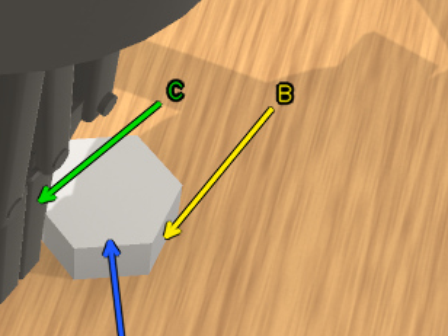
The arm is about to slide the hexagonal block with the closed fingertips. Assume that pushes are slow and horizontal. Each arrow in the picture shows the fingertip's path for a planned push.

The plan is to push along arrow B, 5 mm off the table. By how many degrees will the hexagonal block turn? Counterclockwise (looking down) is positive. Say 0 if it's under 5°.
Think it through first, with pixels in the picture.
The push goes from (271, 109) to (166, 236).
In the picture, it goes mostly down.
The center of mass is at (105, 206).
The push's line passes right of the center of mass.
Pushing down, right of the center of mass, turns it clockwise.
Answer: -43
